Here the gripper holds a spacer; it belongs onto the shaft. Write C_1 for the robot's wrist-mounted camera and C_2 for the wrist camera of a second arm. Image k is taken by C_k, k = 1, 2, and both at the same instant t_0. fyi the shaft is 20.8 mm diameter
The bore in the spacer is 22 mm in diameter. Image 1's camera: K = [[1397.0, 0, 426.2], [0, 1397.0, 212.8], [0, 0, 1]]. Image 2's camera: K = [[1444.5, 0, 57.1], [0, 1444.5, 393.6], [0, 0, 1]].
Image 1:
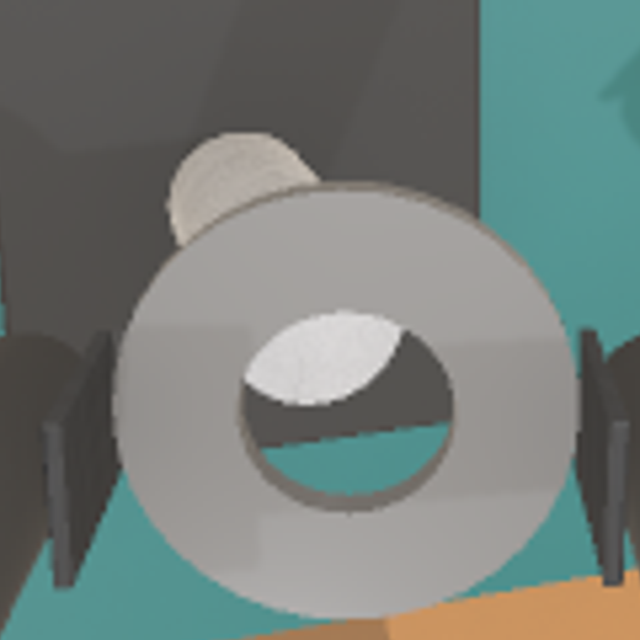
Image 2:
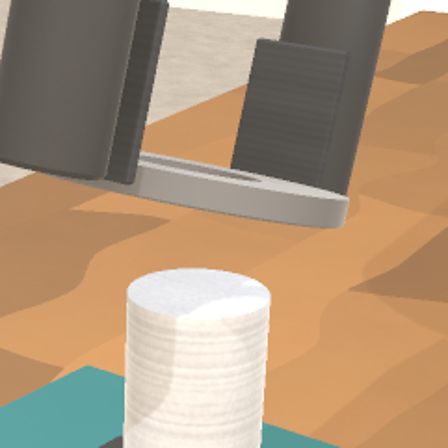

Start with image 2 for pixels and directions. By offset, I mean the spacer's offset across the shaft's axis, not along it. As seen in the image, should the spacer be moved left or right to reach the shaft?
Right
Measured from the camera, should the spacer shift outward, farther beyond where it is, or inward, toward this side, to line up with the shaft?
Inward
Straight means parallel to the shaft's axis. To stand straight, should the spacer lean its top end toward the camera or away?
toward
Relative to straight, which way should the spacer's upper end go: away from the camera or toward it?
Its upper end should go toward the camera.
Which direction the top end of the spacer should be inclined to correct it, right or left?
It should be inclined to the left.
